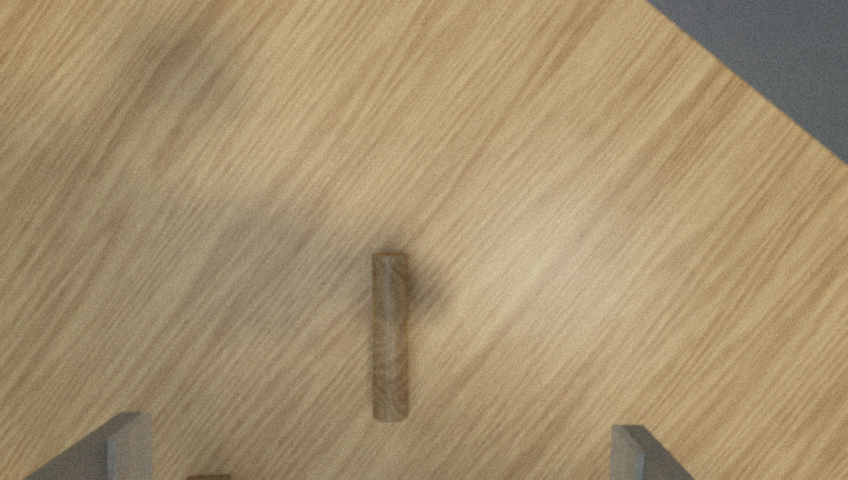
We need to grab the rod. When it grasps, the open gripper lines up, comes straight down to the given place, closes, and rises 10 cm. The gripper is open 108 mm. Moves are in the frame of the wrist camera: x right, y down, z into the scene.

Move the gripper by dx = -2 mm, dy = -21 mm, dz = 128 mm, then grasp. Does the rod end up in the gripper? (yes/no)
no

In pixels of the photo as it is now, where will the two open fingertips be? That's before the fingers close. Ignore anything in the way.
[280, 301] and [513, 307]
